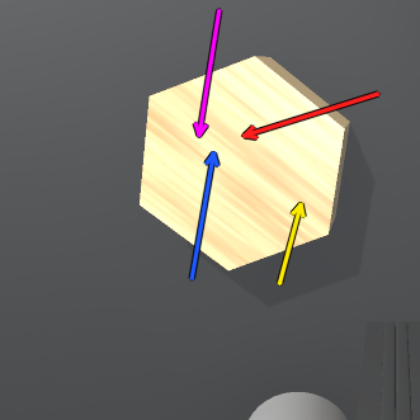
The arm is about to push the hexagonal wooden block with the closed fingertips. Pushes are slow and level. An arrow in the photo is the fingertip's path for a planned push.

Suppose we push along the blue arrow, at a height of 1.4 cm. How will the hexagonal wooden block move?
It slides, and turns clockwise by about 20° (seen from above).
